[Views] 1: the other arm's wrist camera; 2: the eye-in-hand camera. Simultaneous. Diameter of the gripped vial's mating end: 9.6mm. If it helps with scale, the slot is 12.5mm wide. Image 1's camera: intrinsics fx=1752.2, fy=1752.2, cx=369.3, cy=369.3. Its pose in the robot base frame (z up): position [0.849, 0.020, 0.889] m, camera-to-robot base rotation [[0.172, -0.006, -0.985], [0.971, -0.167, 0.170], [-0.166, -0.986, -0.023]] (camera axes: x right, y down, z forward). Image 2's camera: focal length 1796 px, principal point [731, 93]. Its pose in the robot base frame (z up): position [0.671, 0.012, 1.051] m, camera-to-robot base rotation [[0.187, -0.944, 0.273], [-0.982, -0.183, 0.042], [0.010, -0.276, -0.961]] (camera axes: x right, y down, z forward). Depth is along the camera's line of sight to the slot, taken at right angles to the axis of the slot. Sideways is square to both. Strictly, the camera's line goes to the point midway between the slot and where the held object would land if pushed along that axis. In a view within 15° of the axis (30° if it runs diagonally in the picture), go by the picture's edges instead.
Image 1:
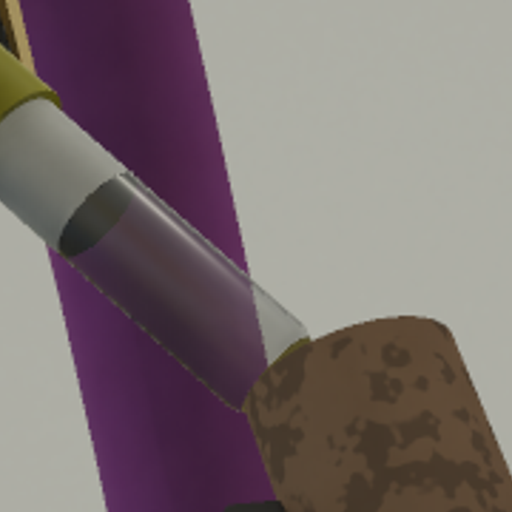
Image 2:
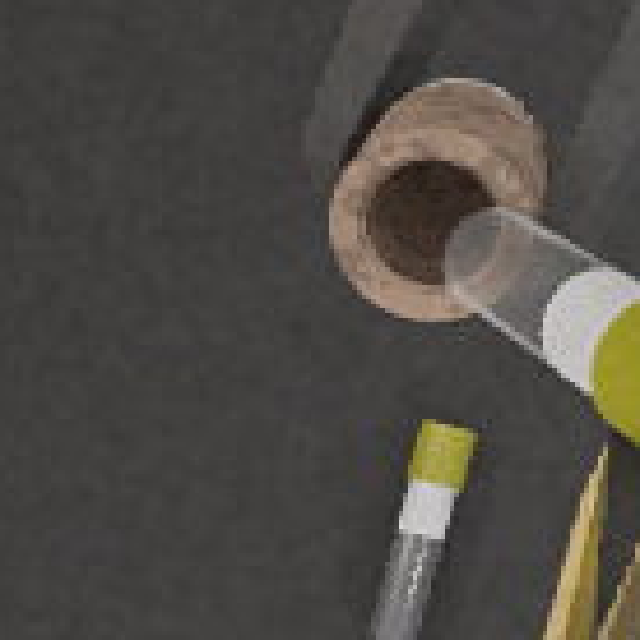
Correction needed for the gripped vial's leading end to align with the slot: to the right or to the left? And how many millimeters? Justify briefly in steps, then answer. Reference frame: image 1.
Tip at [276, 374], slot at [350, 376]
Gap along the axis ≈ 2.6 mm
Pushed straight in, it lands at [286, 400]
Its miss has a component of 68.6 px to the left
Scale that way ≈ 11.62 px/mm
Offset = 68.6 / 11.62 = 5.9 mm
Final answer: 5.9 mm right
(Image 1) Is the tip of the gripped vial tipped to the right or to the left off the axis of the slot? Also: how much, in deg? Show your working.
Tip at [276, 374]
30 mm back along its center line: [33, 158]
If it were straight, that would be at [177, 103]
The difference has a component of 149.7 px to the left
At about 10.92 px/mm, that's 149.7 / 10.92 = 13.7 mm
Its rear end leans asin(13.7 / 30) = 27° that way, so its tip points to the right
Final answer: 27 degrees right
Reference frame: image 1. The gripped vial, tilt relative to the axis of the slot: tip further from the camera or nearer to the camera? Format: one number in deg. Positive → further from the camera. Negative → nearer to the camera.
11
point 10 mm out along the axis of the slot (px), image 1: [313, 280]
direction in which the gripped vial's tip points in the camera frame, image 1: [0.74, 0.65, -0.19]
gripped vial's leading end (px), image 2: [488, 255]
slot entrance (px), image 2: [431, 225]
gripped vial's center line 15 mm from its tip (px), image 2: [558, 301]
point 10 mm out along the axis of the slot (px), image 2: [416, 257]
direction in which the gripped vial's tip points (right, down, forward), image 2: [-0.52, -0.19, 0.84]
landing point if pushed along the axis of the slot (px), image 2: [490, 247]
